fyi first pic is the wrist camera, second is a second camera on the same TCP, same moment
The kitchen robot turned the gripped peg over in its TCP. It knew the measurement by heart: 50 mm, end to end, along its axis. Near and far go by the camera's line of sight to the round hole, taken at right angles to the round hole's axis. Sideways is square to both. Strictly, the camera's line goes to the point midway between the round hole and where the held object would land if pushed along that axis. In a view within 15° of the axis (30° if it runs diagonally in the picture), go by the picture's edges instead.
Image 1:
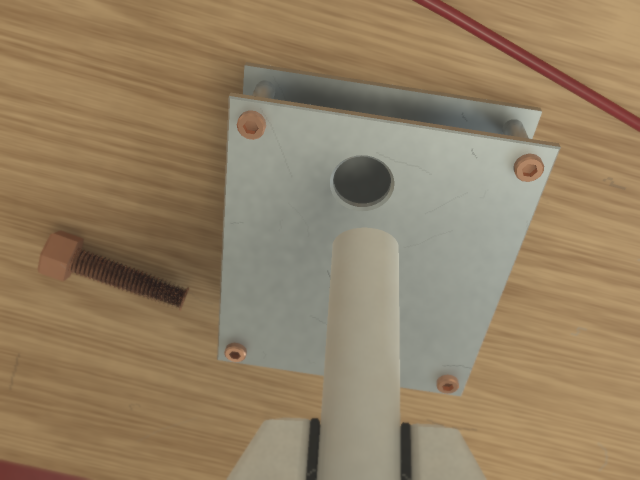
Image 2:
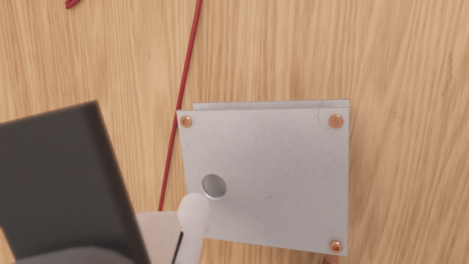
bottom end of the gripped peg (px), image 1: [365, 247]
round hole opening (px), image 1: [361, 184]
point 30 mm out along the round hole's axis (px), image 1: [358, 263]
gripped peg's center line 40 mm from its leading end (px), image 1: [359, 448]
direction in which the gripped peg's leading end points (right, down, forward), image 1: [0.07, -0.81, 0.59]
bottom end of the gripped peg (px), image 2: [195, 206]
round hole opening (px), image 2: [213, 186]
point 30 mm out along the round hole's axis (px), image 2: [187, 216]
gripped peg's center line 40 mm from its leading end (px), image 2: [178, 259]
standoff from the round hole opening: 23 mm
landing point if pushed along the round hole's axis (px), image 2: [214, 184]
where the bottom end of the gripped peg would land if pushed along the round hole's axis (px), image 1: [367, 187]

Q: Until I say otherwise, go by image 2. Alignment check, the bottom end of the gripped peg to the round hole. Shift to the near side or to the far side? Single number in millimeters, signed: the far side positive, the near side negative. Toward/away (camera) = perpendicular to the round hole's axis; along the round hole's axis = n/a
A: 2

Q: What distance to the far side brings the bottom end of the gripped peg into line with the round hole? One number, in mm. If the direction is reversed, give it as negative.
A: 2

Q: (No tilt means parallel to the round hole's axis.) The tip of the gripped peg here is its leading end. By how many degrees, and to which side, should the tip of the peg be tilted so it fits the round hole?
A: 11° to the right

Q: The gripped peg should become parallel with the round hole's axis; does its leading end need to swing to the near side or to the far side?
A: near side

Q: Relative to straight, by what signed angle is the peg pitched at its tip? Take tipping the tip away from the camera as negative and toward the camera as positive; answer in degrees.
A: -15°

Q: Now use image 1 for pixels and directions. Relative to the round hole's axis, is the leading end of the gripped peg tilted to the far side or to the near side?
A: near side

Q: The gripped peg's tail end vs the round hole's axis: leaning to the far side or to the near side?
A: far side
